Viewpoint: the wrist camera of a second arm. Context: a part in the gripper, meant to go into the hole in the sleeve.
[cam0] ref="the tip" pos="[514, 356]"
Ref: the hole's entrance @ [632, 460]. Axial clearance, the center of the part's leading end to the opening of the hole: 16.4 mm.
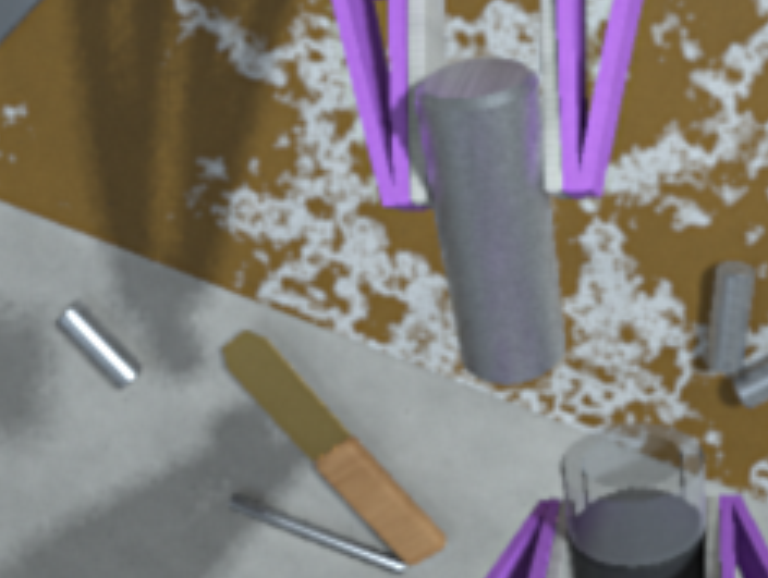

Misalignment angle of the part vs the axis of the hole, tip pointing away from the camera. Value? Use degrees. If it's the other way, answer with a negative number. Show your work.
If it were straight, the part would be seen about 64° from end-on
It's seen about 53° from end-on
Its back end leans 64 - 53 = 11° towards the camera, so its tip points away from the camera
=> 11
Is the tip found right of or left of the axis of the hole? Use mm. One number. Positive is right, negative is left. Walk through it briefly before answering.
Tip at [514, 356], hole at [632, 460]
Gap along the axis ≈ 16.4 mm
Pushed straight in, it lands at [528, 462]
Its miss has a component of 103.4 px left
Scale that way ≈ 7.34 px/mm
Offset = 103.4 / 7.34 = 14.1 mm
=> -14.1
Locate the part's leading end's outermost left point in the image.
[470, 361]
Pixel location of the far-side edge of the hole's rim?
[627, 434]
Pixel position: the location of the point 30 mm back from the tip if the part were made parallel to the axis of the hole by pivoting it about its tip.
[488, 129]
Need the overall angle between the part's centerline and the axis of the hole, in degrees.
11°
